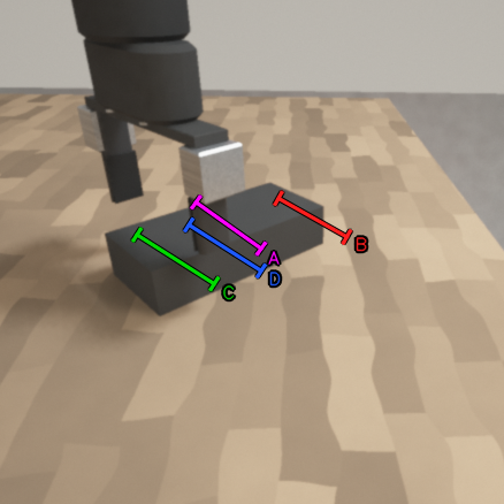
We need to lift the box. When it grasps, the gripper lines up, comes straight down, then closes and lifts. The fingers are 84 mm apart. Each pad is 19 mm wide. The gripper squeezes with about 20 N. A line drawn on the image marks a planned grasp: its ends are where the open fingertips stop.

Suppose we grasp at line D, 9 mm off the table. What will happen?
It's held firmly, and lifts cleanly.
